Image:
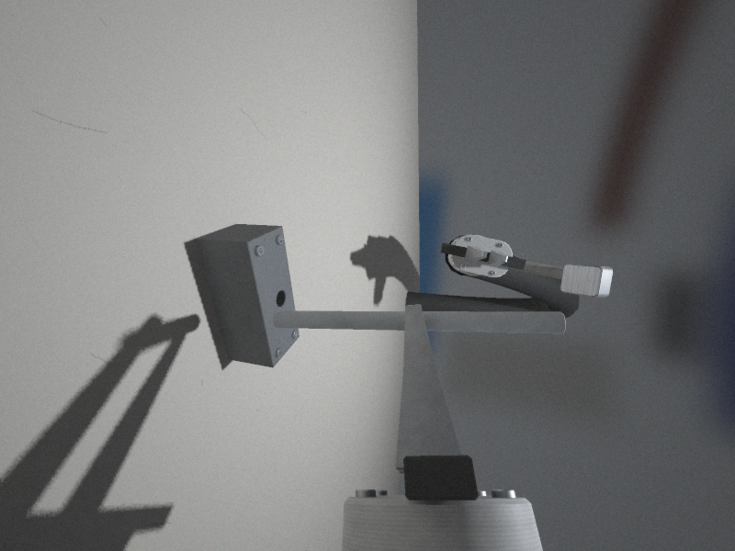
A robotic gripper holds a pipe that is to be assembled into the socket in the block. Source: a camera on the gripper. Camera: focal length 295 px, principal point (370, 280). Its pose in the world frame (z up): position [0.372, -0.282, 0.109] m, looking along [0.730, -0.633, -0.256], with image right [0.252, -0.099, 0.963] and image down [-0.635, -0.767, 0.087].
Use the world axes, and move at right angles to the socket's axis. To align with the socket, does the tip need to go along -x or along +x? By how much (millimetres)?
+x, 19.4 mm

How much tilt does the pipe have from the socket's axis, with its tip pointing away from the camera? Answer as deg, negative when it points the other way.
1.3

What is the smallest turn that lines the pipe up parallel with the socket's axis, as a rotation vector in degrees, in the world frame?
[5, -4, 0]

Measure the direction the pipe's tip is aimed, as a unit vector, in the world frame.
[-0.07, -0.09, -0.99]

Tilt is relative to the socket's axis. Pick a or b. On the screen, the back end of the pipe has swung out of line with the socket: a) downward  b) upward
b

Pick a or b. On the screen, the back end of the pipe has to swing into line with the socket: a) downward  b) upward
a

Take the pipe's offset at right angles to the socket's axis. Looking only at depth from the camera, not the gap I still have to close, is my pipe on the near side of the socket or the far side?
It's on the near side.

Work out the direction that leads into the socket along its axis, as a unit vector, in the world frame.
[0.00, 0.00, -1.00]
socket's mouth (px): (281, 298)
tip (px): (278, 319)
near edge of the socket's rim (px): (277, 297)
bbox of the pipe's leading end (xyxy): [273, 310, 282, 327]
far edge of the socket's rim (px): (285, 299)
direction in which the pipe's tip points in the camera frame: [-0.96, 0.02, 0.26]
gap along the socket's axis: 11.1 mm
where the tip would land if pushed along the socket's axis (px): (256, 316)
